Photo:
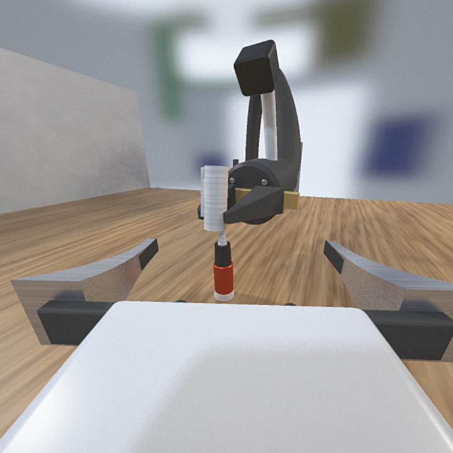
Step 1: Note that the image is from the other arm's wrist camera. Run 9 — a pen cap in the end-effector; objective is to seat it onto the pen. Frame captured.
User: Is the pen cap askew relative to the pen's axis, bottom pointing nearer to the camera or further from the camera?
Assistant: Nearer

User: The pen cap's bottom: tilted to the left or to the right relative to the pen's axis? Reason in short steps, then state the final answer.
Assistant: Bottom at [215, 228]
30 mm back along its center line: [215, 189]
If it were straight, that would be at [213, 189]
The difference has a component of 2.6 px to the right
At about 1.39 px/mm, that's 2.6 / 1.39 = 1.9 mm
Its rear end leans asin(1.9 / 30) = 4° that way, so its bottom points to the left
So: Left

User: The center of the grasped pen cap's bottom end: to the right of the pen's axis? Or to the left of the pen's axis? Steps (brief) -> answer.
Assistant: Bottom at [215, 228], pen at [221, 230]
Gap along the axis ≈ 0.9 mm
Pushed straight on, it lands at [215, 229]
Its miss has a component of 6.7 px to the left
Scale that way ≈ 1.31 px/mm
Offset = 6.7 / 1.31 = 5.1 mm
So: Left
